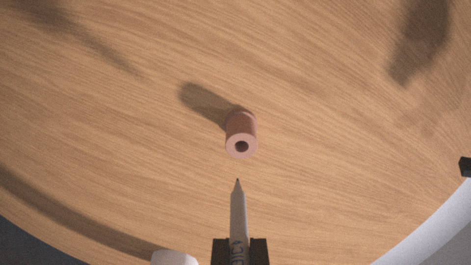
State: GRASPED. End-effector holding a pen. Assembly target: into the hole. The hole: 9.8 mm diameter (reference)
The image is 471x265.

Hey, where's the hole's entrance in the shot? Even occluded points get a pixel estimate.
(241, 146)

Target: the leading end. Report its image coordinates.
(237, 178)

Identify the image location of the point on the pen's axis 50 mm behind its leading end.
(239, 238)

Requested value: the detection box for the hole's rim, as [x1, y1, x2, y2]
[234, 140, 248, 152]

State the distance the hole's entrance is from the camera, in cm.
15.5 cm

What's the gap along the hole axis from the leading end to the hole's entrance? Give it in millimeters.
22.2 mm

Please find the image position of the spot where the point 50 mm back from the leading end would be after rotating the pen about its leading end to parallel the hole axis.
(238, 250)

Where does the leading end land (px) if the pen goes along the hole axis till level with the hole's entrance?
(237, 156)

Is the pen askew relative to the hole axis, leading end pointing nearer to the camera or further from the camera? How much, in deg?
Further, 12°

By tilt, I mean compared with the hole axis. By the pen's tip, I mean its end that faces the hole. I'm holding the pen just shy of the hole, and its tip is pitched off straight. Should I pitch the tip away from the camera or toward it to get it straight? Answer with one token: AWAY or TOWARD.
TOWARD

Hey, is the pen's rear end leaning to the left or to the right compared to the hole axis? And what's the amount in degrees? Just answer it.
Right, 1°

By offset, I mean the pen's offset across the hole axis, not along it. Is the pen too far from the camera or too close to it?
Too far from the camera, by 8.1 mm.

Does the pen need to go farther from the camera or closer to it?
Closer to the camera, by 8.1 mm.
